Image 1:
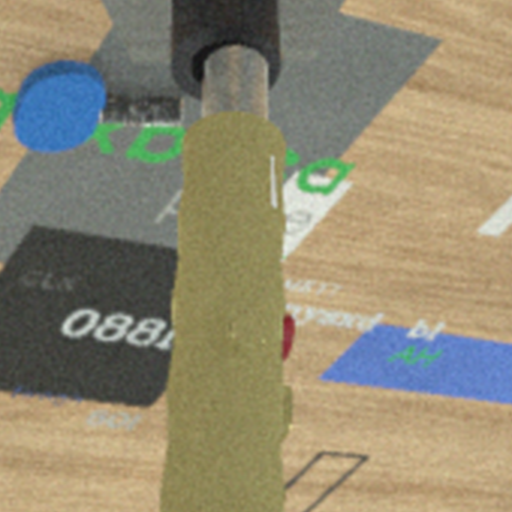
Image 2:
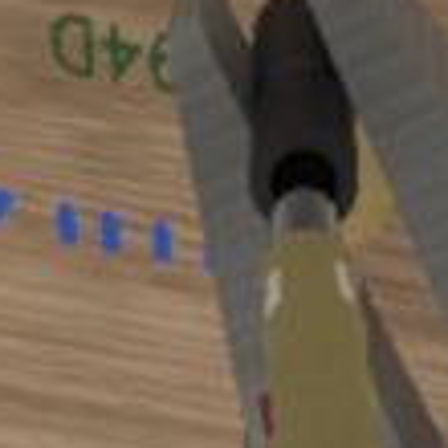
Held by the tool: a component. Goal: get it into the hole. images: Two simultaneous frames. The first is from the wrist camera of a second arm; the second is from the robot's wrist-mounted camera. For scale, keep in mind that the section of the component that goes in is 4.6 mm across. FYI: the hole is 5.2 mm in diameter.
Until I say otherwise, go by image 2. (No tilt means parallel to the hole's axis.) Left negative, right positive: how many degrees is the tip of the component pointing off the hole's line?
-2.6°
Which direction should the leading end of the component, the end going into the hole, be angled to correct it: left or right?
right
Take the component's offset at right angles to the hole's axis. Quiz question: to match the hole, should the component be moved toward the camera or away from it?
Toward it
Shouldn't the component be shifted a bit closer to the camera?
Yes
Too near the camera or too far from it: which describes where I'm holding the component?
Too far from it.
